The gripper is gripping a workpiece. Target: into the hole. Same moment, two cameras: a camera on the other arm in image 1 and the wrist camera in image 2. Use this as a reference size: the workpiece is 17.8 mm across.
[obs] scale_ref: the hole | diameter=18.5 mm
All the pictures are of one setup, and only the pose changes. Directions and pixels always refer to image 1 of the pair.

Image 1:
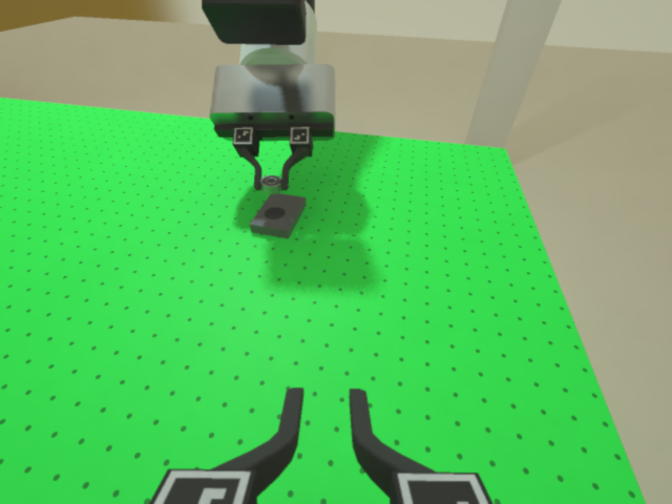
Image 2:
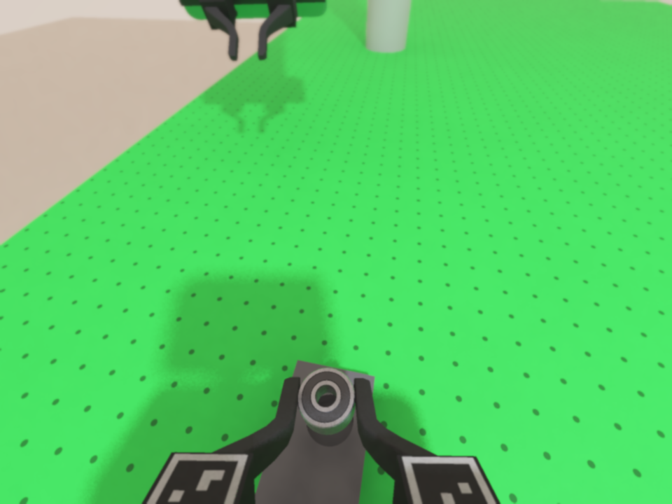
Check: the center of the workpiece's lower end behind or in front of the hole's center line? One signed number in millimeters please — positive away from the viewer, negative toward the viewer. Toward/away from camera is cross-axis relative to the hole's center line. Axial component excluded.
+1.9

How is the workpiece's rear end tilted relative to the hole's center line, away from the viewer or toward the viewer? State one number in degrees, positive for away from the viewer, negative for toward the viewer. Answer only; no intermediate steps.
-1

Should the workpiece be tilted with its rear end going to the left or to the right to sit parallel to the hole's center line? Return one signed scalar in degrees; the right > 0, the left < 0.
-4
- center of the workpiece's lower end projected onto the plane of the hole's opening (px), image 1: [275, 211]

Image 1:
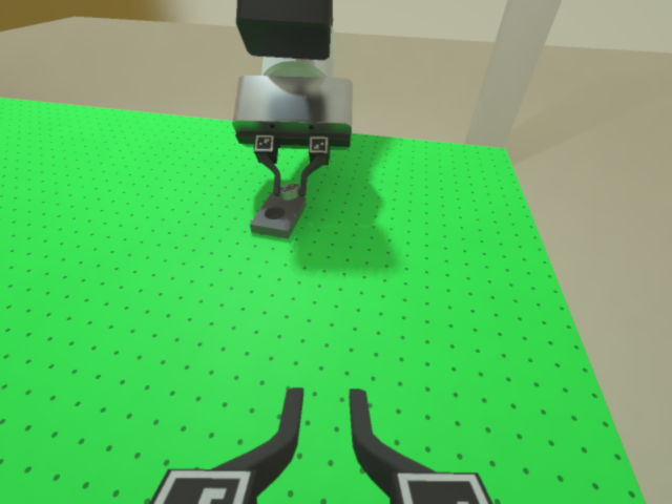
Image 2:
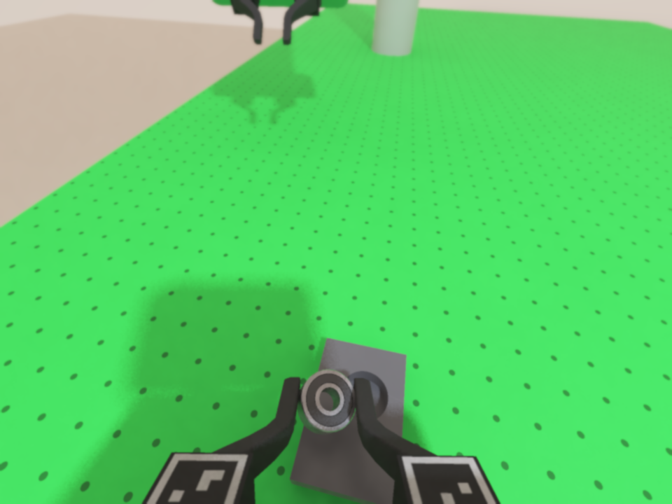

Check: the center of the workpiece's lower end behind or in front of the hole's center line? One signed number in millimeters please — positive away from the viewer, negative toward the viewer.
+4.6

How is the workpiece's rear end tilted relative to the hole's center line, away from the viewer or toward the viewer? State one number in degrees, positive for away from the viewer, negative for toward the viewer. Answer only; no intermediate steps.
+12

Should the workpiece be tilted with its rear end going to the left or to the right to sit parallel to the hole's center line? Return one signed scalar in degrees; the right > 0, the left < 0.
+13
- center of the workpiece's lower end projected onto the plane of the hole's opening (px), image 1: [292, 208]

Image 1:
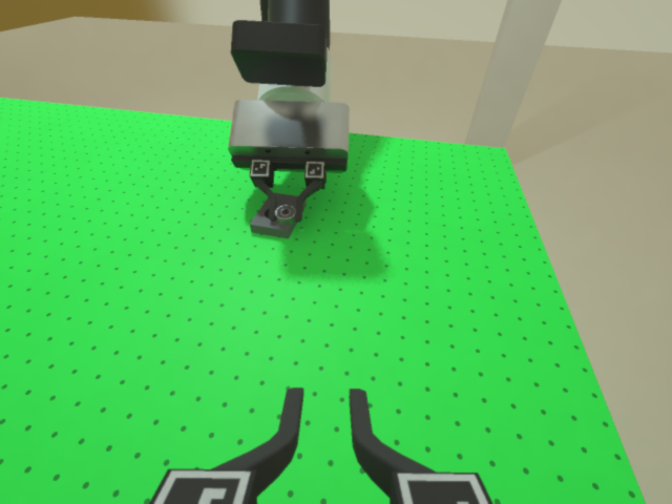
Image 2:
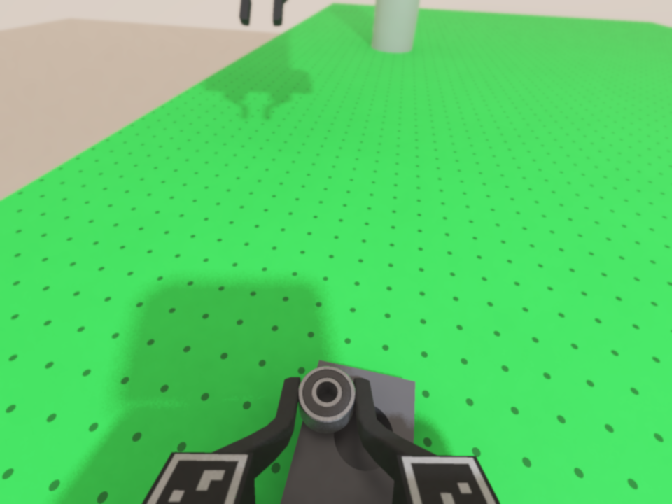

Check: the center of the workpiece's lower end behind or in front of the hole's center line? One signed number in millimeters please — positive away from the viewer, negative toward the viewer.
-10.7

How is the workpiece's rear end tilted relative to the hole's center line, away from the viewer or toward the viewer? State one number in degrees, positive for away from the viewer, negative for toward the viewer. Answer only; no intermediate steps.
-7

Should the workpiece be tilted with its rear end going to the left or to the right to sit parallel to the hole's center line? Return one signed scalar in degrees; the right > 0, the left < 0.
+2
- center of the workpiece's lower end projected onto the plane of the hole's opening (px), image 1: [286, 219]

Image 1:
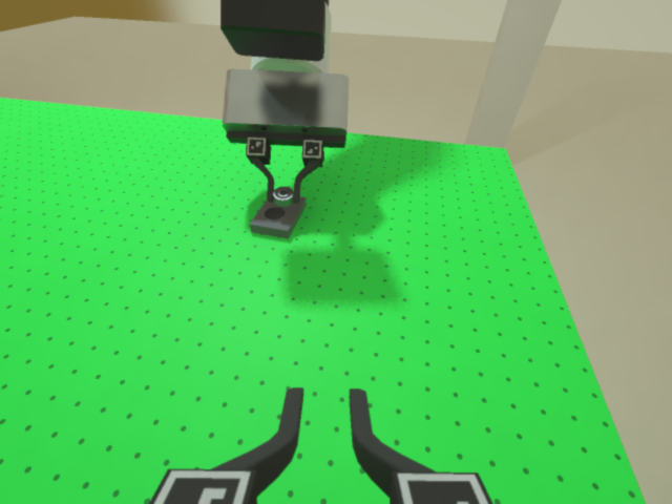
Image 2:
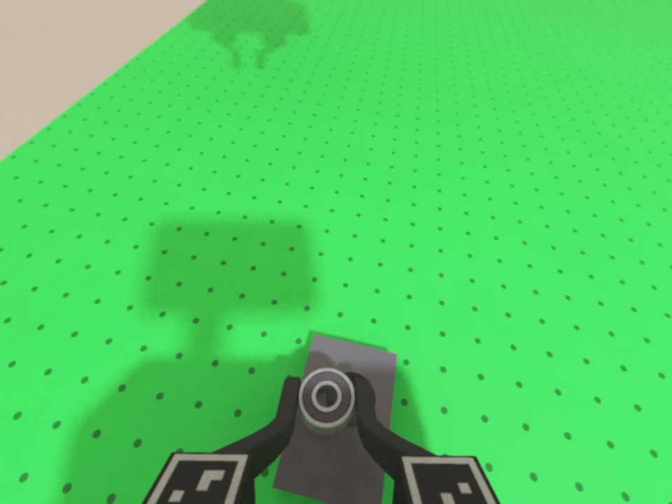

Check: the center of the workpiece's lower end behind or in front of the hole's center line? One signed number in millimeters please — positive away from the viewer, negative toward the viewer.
+1.7

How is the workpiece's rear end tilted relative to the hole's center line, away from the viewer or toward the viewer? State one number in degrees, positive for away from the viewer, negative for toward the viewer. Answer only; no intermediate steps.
-9

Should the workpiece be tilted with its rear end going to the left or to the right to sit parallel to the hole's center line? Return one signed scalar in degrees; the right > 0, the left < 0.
+1
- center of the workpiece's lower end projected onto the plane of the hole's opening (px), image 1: [285, 210]
